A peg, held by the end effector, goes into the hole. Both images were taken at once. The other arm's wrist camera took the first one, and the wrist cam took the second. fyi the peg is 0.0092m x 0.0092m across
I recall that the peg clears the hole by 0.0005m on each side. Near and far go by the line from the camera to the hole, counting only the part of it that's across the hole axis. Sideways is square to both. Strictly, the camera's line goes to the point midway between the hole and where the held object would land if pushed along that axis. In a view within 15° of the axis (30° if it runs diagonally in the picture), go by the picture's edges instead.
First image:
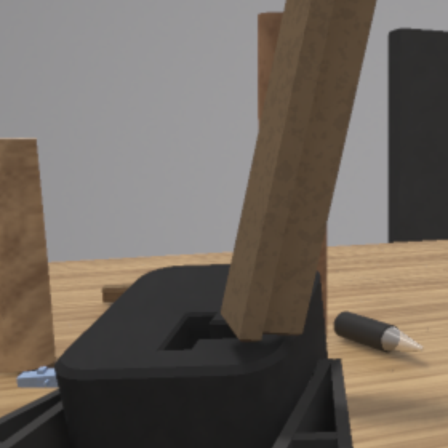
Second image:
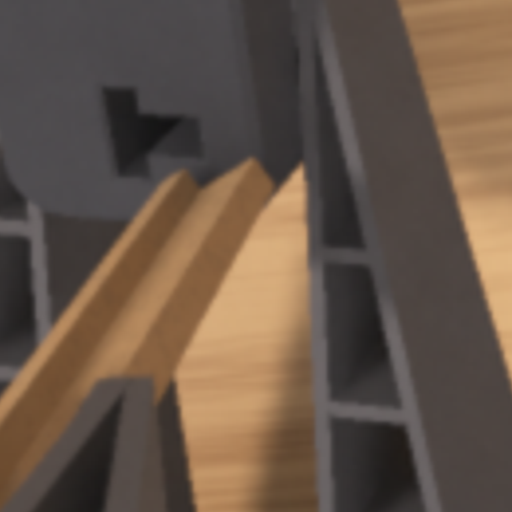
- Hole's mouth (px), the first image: (212, 329)
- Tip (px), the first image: (263, 330)
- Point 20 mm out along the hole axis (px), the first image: (191, 190)
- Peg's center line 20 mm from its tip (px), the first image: (295, 182)
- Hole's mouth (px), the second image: (153, 137)
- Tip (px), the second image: (227, 194)
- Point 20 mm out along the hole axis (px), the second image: (51, 236)
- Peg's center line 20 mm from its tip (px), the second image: (184, 263)
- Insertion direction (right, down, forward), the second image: [0.25, -0.39, 0.89]
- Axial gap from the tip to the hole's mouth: 2 mm
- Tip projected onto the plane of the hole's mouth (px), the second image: (236, 184)
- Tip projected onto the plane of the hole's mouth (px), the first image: (265, 344)

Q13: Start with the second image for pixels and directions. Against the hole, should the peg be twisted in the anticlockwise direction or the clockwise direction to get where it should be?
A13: clockwise

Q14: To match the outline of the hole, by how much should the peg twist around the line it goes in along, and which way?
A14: Clockwise, 30.3°.

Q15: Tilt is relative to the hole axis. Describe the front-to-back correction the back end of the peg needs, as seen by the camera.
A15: Leaning away from the camera

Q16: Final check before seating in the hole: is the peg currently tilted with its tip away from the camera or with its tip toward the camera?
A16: It is tilted with its tip 18.7° away from the camera.

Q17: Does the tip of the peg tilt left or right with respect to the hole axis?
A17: Left

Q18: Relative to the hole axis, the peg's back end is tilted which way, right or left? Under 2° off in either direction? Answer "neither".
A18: Right

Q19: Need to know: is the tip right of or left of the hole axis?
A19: Right

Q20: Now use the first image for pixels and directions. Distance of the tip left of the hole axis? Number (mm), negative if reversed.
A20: -6

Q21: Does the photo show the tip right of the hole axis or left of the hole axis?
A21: Right

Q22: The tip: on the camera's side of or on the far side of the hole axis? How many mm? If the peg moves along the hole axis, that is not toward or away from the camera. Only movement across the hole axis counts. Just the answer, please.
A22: 7 mm to the camera's side

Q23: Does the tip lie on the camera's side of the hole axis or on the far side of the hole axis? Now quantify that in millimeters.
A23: 7 mm to the camera's side
